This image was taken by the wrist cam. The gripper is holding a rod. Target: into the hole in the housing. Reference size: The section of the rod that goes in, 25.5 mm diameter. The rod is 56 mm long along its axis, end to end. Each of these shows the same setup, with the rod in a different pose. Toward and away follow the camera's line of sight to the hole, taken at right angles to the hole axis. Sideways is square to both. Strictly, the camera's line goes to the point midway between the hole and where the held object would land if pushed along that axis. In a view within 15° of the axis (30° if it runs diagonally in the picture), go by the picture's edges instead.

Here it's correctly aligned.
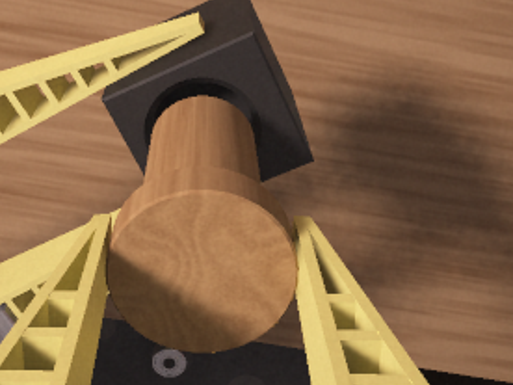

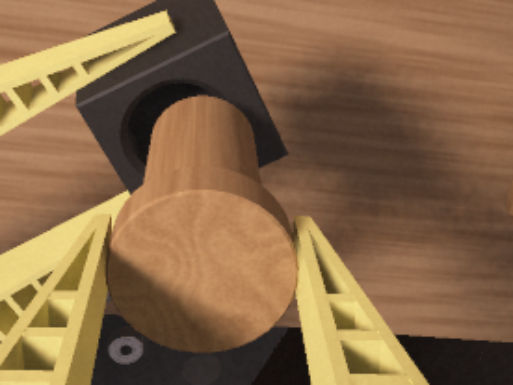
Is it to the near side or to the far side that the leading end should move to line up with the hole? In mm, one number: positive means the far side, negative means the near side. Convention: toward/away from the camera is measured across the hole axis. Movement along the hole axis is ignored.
-1

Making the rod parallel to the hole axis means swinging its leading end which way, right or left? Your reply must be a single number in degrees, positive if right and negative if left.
-7

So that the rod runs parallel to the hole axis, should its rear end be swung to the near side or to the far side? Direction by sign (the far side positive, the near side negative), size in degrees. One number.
4
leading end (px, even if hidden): [202, 140]
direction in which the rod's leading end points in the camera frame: [0.01, -0.36, 0.93]

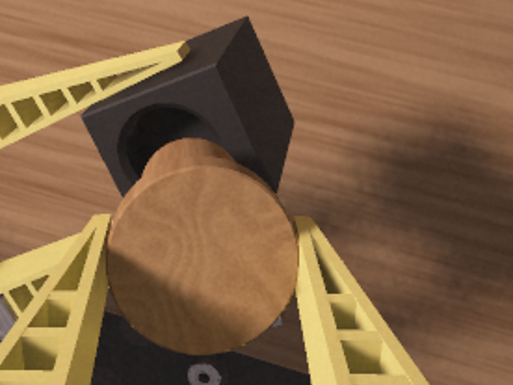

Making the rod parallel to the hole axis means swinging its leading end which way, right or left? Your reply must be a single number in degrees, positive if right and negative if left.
7

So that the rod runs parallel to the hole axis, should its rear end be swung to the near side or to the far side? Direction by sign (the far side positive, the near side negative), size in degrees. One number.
19
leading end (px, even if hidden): [191, 186]
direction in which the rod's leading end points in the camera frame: [-0.04, -0.10, 0.99]

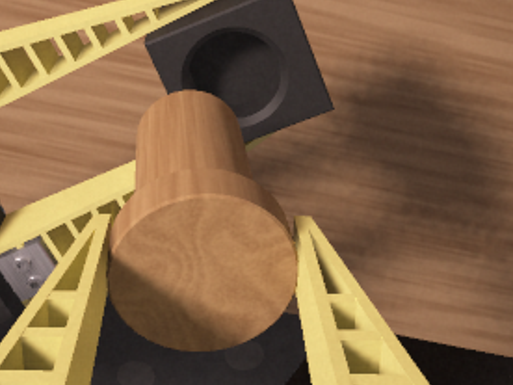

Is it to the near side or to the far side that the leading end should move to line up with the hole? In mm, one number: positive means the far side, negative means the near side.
-5

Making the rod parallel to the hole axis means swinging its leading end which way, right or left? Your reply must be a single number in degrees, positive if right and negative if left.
4

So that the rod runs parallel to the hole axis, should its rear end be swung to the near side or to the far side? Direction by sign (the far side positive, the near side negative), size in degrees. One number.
-2
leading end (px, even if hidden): [188, 134]
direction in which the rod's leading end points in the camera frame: [-0.06, -0.39, 0.92]

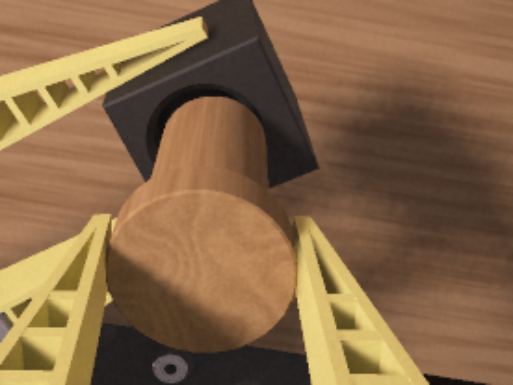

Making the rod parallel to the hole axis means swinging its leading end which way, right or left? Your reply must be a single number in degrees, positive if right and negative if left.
-3

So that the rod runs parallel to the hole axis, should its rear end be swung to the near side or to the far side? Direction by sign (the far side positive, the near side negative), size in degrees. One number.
0
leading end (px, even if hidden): [214, 141]
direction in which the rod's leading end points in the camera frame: [0.07, -0.36, 0.93]

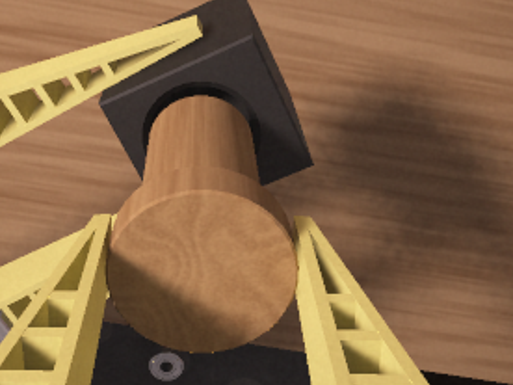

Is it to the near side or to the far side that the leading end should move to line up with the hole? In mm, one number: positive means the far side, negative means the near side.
0

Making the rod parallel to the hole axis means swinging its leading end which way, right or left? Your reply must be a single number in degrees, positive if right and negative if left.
0

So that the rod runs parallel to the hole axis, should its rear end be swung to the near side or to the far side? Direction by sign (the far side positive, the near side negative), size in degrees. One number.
0
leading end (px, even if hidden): [200, 140]
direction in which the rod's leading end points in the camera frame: [0.00, -0.36, 0.93]

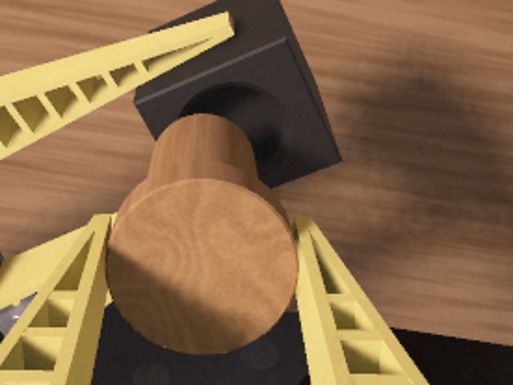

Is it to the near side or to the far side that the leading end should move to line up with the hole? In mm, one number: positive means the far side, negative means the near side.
-3

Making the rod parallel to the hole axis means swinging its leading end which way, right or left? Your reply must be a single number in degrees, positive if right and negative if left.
0

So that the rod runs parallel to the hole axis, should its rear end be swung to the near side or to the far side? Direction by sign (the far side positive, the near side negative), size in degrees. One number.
11
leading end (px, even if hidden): [203, 160]
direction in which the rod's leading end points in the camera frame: [0.02, -0.25, 0.97]

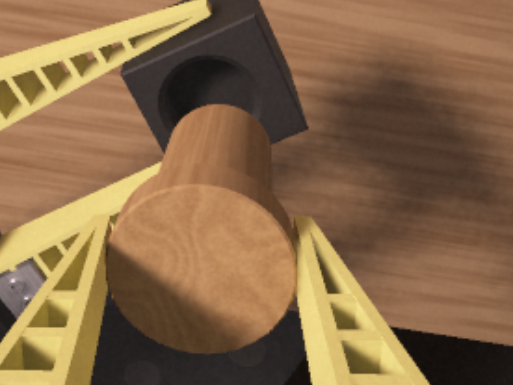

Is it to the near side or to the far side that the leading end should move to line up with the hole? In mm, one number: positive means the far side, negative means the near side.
0

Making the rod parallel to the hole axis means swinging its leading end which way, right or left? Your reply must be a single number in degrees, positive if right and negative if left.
-5

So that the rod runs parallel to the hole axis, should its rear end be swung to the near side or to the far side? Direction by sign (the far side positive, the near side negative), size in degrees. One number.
5
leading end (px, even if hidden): [220, 149]
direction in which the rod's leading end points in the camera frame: [0.10, -0.31, 0.95]
